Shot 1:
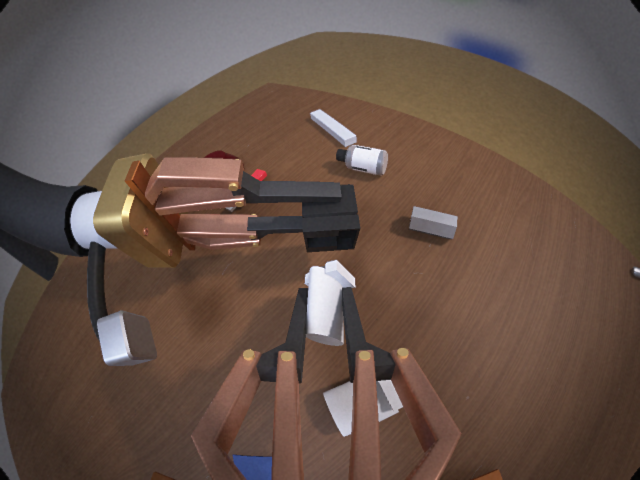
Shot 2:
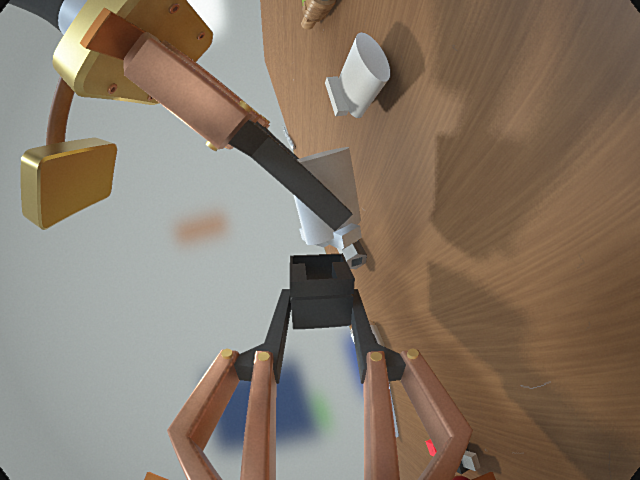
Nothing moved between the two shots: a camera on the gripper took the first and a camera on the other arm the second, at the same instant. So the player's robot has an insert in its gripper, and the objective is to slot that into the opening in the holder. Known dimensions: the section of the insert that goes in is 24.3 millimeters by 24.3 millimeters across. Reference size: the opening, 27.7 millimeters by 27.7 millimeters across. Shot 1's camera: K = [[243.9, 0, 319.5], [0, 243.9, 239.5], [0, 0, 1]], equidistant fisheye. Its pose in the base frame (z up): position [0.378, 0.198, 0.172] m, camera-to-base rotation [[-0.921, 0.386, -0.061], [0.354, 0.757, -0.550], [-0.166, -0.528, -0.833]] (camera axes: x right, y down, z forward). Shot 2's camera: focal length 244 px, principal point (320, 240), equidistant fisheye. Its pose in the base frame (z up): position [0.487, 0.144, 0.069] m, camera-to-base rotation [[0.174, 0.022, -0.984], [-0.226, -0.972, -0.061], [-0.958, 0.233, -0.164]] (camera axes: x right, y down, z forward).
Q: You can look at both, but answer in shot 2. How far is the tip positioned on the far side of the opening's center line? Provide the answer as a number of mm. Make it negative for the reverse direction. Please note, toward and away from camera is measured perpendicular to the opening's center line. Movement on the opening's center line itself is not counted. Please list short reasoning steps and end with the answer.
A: Shot 2: tip at (337, 243), opening at (319, 266)
Shot 1: tip at (327, 267), opening at (331, 241)
Let g be the gap along the axis, d the offset away from shot 2's camera, and s the offset to the right in shot 2
s ≈ 9.1 mm
In shot 2 it looks 10.9 mm out along the axis: 0.9 g + 0.44 d - 0.02 s = 10.9
In shot 1 it looks -3.3 mm across the axis (right is positive): 0.98 d - 0.19 s = -3.3
Solving: g = 13.1 mm, d = -1.6 mm
=> -1.6
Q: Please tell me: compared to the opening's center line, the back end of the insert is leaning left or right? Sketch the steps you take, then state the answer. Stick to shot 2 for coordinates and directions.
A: Tip at (337, 243)
30 mm back along its center line: (325, 185)
If it were straight, that would be at (338, 182)
The difference has a component of 13.1 px left
At about 2.22 px/mm, that's 13.1 / 2.22 = 5.9 mm
Its back end leans asin(5.9 / 30) = 11° that way, so its tip points right
=> Left
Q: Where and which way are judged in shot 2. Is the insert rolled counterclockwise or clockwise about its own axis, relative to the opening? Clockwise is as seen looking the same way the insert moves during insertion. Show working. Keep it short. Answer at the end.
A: Across its tip, its midline runs from (327, 249) to (347, 238)
Matched to the opening, that would run from (324, 246) to (350, 240)
So it's rolled about 29° counterclockwise
=> Counterclockwise
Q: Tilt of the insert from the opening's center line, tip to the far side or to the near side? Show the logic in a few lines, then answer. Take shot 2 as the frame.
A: If it were straight, the insert would be seen about 69° from end-on
It's seen about 62° from end-on
Its back end leans 69 - 62 = 7° to the near side, so its tip points to the far side
=> Far side
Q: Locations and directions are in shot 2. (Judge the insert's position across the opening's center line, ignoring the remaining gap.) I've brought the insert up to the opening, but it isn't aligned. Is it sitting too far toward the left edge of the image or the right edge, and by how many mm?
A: The right edge, 9.1 mm
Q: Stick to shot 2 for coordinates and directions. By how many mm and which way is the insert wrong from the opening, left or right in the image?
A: 9.1 mm right
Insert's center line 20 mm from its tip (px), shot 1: (327, 298)
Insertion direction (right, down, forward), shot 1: [-0.06, -0.92, 0.40]
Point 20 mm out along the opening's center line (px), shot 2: (319, 229)
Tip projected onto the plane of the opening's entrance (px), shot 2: (336, 267)
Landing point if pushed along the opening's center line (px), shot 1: (326, 247)
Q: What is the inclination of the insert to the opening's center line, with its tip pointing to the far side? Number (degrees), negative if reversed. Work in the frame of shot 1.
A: 13
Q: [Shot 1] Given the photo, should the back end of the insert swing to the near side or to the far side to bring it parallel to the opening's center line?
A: Far side
